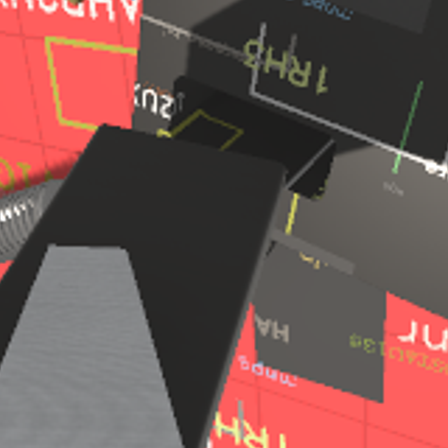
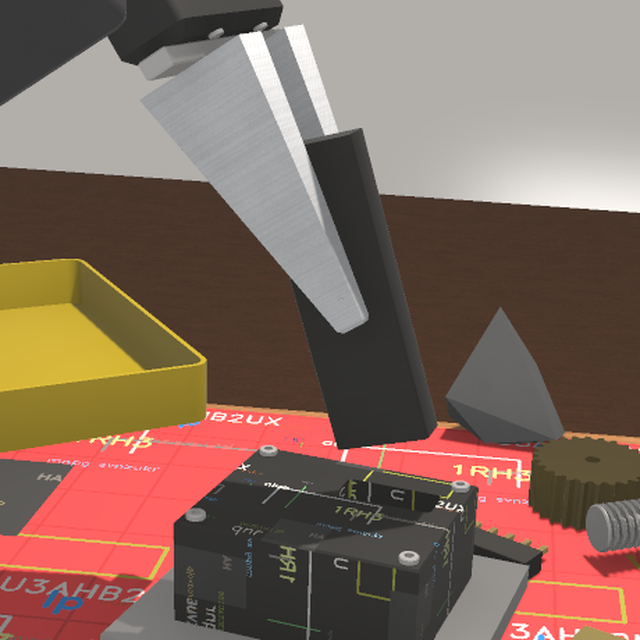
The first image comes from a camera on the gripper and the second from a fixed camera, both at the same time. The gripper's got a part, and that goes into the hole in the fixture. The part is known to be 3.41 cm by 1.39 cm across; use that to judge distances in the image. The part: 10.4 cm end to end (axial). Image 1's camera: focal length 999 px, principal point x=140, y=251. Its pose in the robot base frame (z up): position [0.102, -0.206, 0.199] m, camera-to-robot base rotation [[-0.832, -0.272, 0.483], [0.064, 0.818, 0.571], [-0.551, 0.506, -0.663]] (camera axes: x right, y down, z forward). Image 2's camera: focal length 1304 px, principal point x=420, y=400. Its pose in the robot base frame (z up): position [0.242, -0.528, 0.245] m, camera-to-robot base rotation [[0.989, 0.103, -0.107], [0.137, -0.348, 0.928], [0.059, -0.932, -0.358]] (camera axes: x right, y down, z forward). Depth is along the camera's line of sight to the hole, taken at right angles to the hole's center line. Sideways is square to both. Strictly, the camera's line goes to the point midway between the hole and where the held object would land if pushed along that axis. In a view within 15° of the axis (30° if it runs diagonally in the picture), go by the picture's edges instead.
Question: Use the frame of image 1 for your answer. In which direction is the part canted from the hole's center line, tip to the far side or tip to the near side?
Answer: far side
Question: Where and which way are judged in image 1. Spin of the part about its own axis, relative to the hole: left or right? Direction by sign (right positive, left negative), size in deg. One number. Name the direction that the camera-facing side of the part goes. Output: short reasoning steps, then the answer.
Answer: Across its tip, its midline runs from x=95, y=155 to x=281, y=197
Matched to the hole, that would run from x=95, y=154 to x=281, y=198
So it's rolled about 1° left
Final answer: -1
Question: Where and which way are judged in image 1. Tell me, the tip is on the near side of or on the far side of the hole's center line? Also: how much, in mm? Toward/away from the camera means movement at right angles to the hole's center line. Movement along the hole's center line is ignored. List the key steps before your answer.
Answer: Image 1: tip at x=186, y=176, hole at x=247, y=137
Image 2: tip at x=387, y=437, hole at x=388, y=495
Let g be the gap along the axis, d the offset away from image 1's camera, and s the offset downward in image 1
s ≈ -2.2 mm
In image 1 it looks 12.4 mm out along the axis: 0.64 g + 0.77 d + 0.01 s = 12.4
In image 2 it looks 20.1 mm out along the axis: 0.9 g + 0.28 d + 0.32 s = 20.1
Solving: g = 24.4 mm, d = -4.2 mm
Final answer: near side, 4.2 mm
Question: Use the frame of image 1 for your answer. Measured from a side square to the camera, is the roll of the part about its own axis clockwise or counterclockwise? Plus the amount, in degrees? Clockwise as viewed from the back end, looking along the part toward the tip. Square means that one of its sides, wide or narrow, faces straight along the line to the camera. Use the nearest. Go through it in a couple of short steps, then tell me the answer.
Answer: Across its tip, its midline runs from x=95, y=155 to x=281, y=197
Square to the camera, that would run from x=99, y=135 to x=274, y=216
So it's rolled about 14° counterclockwise
Final answer: counterclockwise, 14 deg
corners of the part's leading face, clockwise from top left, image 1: x=97, y=121, x=288, y=164, x=274, y=229, x=93, y=186
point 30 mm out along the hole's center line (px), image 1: x=166, y=210
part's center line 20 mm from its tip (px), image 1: x=157, y=239
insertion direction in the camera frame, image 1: [0.55, -0.51, 0.66]
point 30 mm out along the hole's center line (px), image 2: x=393, y=417
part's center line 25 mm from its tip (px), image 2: x=369, y=370
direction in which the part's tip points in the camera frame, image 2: [0.24, 0.92, 0.30]
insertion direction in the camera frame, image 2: [-0.06, 0.93, 0.36]
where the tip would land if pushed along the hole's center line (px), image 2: x=384, y=500
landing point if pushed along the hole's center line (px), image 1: x=251, y=119
